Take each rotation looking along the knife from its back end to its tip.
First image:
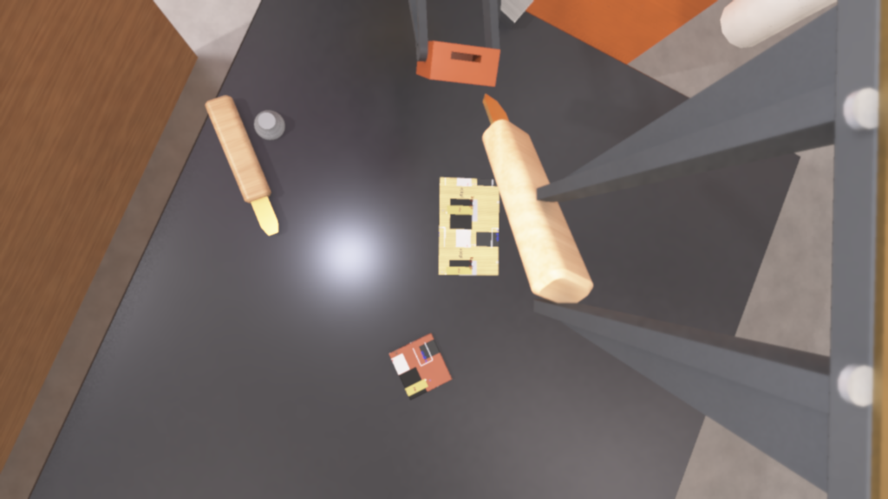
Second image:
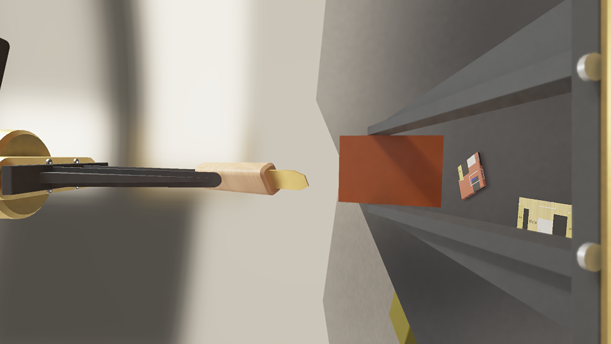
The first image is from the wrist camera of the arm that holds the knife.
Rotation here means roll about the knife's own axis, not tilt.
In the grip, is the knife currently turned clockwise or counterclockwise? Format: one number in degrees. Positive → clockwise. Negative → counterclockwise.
27.2
